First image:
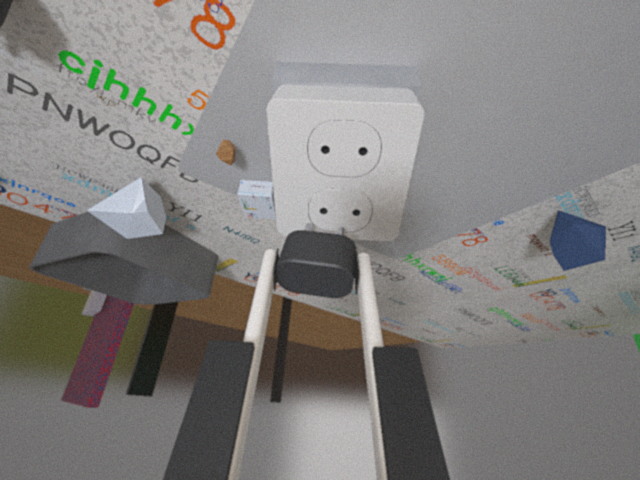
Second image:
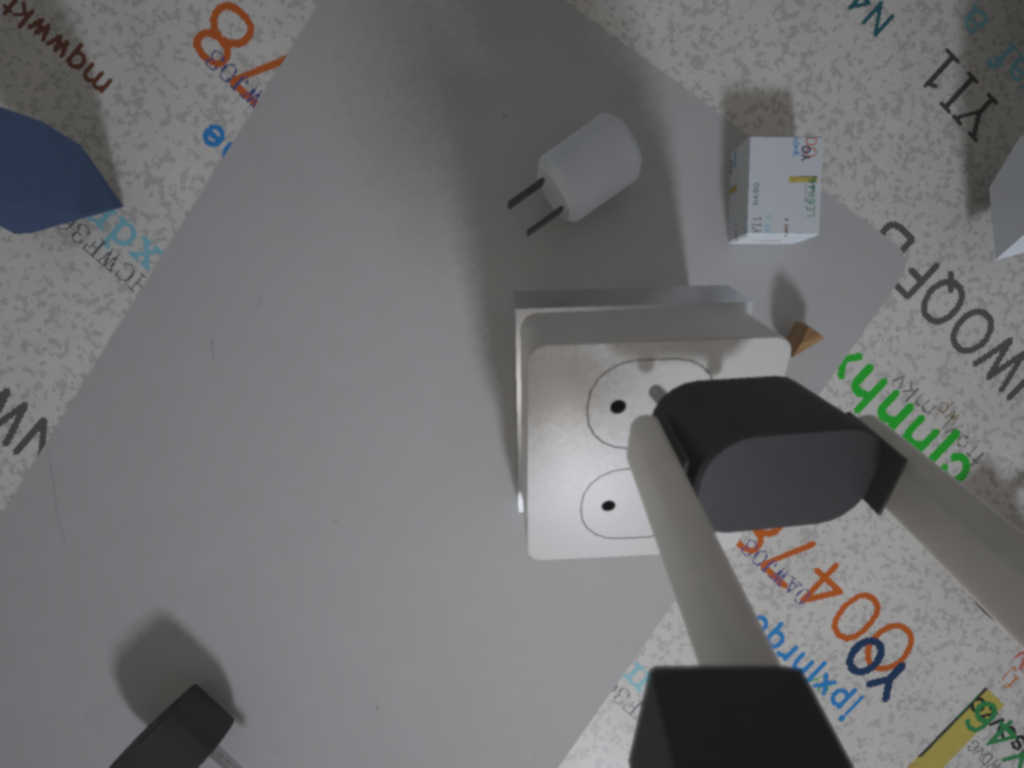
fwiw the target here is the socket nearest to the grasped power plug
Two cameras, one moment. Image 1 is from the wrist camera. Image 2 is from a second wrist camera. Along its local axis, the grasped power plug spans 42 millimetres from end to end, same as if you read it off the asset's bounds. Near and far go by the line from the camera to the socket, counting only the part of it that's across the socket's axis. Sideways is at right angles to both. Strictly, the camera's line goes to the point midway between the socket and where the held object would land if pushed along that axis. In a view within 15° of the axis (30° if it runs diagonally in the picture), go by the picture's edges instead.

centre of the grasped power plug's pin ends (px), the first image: [325, 227]
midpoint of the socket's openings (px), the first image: [339, 211]
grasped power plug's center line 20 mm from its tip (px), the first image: [320, 250]
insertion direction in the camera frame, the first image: [0.06, -0.63, 0.77]
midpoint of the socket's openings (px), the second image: [650, 405]
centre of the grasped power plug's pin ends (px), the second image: [688, 388]
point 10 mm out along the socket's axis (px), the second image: [661, 424]
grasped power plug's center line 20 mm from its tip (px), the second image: [727, 425]
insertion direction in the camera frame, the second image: [-0.05, -0.46, 0.89]
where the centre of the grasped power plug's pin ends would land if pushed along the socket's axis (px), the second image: [681, 380]
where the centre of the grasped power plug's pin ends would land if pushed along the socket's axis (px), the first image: [325, 222]
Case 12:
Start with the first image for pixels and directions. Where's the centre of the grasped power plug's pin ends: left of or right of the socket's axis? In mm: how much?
8.0 mm left
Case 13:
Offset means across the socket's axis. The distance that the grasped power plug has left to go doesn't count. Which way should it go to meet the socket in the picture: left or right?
Right
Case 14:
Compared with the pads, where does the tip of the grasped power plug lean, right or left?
right
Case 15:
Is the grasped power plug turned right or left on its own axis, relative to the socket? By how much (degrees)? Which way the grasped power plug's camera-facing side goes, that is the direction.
1° right
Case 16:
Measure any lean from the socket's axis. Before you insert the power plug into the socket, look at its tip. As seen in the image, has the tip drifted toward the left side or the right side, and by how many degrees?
The right side, 5 degrees
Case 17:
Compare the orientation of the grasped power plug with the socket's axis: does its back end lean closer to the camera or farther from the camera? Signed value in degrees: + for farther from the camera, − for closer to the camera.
+2
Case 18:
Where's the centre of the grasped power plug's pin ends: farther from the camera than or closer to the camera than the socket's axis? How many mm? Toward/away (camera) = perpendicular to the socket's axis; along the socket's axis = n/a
8.0 mm farther
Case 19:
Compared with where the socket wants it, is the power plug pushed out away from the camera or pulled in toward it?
Pushed out
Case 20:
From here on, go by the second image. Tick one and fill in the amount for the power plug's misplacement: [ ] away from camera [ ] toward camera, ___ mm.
Toward camera, 1.6 mm
